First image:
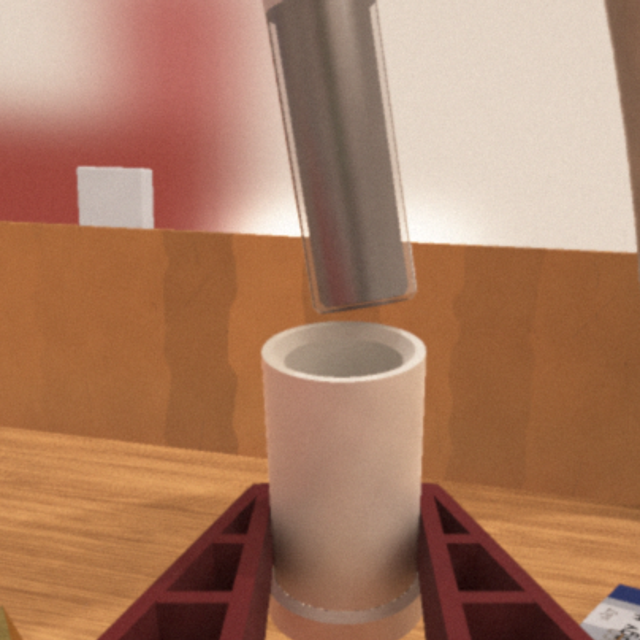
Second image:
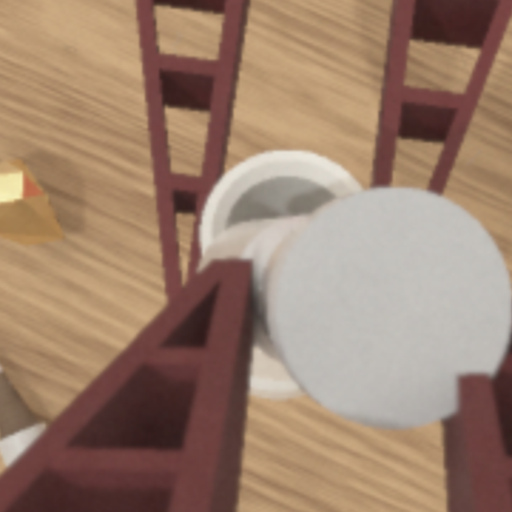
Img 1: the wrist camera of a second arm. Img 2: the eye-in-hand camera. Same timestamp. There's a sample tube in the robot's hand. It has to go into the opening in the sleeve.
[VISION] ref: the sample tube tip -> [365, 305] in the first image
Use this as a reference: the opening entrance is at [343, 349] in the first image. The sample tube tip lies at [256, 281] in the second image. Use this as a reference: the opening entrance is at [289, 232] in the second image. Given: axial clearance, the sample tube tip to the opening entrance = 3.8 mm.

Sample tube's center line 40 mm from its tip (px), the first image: [324, 33]
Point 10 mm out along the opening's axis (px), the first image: [343, 284]
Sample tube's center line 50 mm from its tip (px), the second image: [318, 293]
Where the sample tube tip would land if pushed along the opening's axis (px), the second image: [256, 289]
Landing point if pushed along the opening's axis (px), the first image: [365, 328]
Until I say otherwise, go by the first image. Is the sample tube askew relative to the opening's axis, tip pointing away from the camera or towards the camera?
Towards
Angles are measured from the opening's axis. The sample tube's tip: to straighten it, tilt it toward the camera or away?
Away, by 16°.
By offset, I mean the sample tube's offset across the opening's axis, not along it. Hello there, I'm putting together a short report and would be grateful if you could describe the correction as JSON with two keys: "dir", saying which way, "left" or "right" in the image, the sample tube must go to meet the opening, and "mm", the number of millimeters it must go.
{"dir": "left", "mm": 3}
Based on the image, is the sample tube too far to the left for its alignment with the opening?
No
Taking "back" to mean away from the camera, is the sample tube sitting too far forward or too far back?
too far back
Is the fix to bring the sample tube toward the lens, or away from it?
Toward the lens, 9 mm.
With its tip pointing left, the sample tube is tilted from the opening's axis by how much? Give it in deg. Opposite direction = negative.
-9
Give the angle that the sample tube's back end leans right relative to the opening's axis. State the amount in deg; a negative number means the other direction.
-9
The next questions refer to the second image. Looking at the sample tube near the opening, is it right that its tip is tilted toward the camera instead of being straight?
No
